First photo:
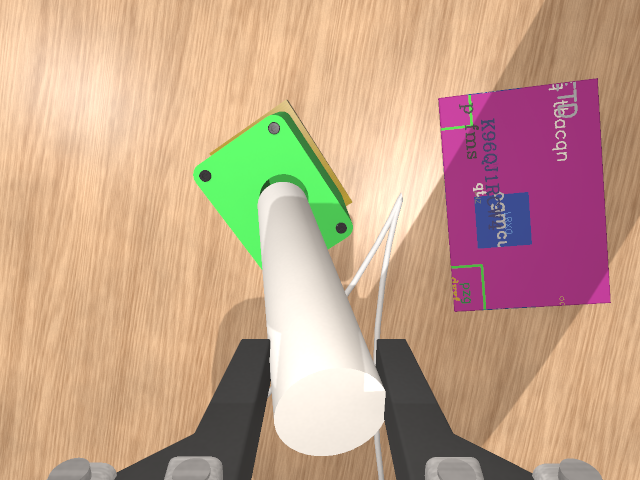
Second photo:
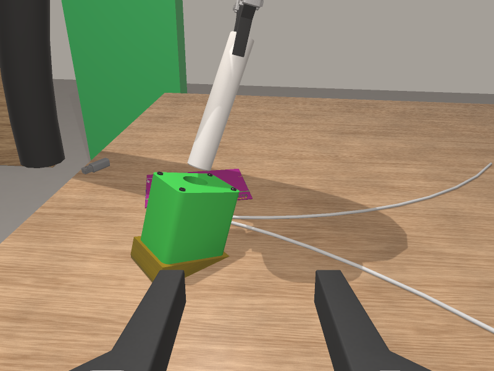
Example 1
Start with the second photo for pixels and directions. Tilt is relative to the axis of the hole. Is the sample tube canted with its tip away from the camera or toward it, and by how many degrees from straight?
Tip toward the camera, 8°
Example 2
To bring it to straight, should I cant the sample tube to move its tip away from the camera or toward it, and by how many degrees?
Tip away from the camera, 8°
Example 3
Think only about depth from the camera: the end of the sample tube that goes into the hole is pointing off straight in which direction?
Toward the camera
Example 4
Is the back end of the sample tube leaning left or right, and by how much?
Right, 6°
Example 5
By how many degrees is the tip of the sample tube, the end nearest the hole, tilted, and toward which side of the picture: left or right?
6° to the left
